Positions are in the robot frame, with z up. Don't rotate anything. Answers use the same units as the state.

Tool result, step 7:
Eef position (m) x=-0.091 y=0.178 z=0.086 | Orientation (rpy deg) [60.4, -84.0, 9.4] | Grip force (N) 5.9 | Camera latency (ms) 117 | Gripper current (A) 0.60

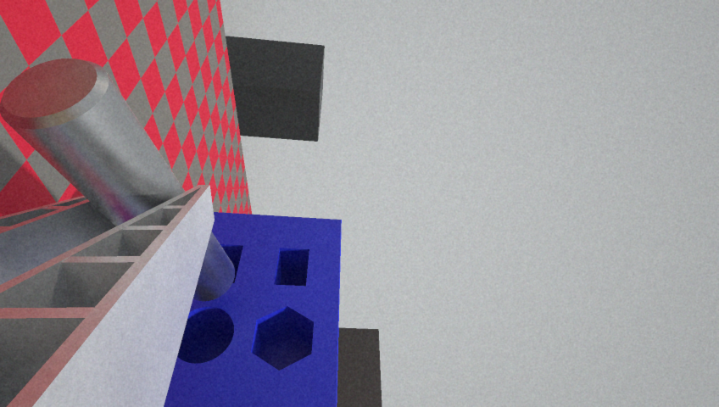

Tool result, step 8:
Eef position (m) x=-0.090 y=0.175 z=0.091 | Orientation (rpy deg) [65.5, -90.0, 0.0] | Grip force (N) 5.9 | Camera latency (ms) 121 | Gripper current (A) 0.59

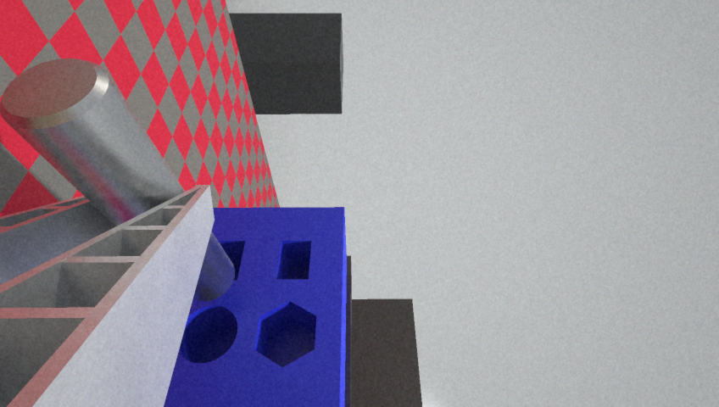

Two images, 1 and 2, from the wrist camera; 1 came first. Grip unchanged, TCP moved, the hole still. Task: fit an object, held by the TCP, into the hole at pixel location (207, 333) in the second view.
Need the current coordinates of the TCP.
x=-0.090 y=0.175 z=0.091
